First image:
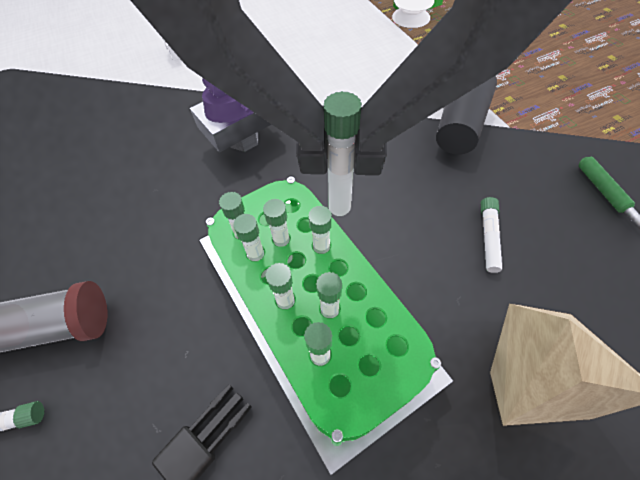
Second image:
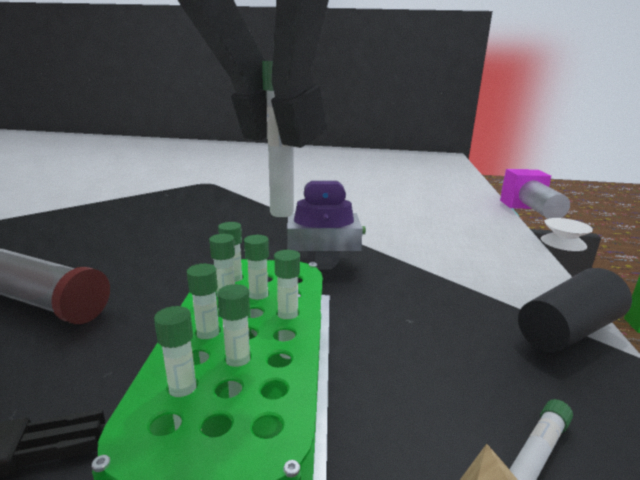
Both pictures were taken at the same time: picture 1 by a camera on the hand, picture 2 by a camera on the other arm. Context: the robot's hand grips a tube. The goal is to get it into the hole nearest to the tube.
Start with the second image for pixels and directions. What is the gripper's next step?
It's lined up and straight, so guide it straight in.
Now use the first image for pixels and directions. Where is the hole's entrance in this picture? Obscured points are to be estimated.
[338, 267]
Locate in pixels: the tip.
[339, 207]
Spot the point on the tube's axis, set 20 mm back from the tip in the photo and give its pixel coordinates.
[340, 173]
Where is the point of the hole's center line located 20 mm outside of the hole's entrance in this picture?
[338, 247]
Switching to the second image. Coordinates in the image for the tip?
[282, 213]
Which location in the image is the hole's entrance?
[284, 333]
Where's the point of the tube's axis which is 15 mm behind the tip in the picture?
[281, 172]
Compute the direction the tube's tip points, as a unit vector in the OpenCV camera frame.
[-0.03, 0.92, 0.39]
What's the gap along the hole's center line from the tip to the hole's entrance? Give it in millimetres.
51 mm
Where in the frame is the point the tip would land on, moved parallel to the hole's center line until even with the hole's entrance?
[284, 333]
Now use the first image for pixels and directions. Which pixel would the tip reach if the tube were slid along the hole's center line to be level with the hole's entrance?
[338, 267]
